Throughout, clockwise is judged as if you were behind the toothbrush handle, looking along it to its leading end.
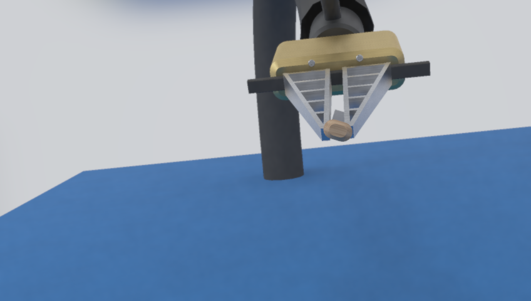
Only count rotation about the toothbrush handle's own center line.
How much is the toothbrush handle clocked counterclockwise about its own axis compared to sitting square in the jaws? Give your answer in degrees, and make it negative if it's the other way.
+22

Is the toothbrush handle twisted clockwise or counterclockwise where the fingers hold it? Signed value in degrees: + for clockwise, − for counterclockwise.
-22
